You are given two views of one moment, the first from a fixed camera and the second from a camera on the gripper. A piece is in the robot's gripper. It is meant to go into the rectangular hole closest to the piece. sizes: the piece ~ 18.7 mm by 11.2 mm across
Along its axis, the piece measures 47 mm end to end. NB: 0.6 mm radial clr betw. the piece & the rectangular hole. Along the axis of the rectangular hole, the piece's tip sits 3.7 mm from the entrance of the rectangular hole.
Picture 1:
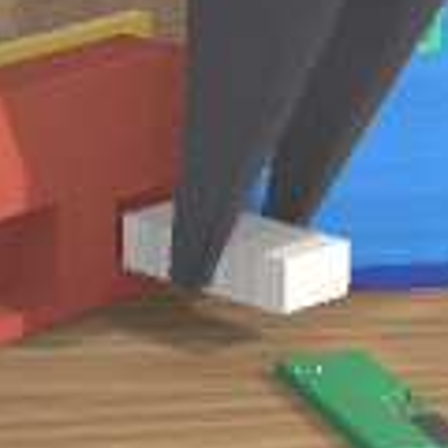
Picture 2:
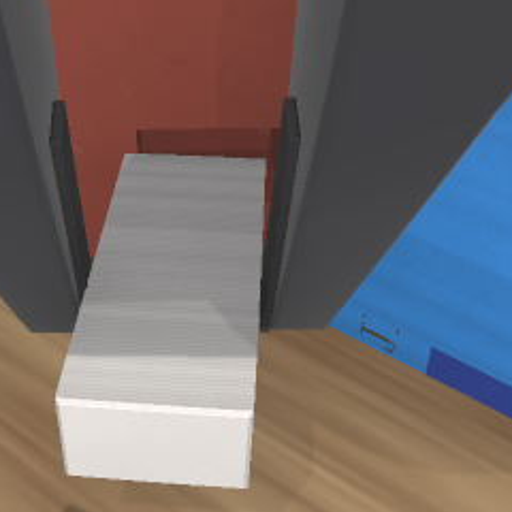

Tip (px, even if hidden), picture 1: x=153, y=231
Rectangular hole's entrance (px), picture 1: x=147, y=219
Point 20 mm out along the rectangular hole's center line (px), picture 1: x=221, y=239
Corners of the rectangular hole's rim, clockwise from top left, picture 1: x=116, y=201, x=177, y=180, x=176, y=236, x=116, y=258
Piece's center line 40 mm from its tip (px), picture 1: x=293, y=270
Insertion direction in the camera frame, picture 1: [-0.78, -0.26, 0.57]
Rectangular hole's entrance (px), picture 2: x=209, y=166
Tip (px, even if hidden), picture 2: x=195, y=190
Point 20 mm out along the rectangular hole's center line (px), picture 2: x=216, y=256
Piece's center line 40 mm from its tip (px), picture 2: x=161, y=399
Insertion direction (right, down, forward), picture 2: [0.01, -0.67, 0.74]
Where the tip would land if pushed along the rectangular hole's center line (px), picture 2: x=194, y=175
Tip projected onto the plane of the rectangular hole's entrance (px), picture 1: x=140, y=227

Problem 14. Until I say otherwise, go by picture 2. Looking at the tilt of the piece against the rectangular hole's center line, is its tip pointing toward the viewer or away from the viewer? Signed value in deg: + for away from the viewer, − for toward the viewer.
2

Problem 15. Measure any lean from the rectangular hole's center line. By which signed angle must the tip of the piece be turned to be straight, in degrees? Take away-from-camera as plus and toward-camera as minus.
-2°

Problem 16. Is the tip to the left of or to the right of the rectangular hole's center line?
Left

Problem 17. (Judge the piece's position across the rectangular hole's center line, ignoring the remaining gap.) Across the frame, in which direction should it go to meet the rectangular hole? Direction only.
right

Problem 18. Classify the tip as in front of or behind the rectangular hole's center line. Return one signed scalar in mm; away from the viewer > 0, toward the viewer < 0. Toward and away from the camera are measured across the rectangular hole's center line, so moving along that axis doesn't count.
1

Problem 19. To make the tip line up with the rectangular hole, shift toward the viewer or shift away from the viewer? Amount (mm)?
Toward, 1 mm

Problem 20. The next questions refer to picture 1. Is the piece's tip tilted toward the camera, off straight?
No.
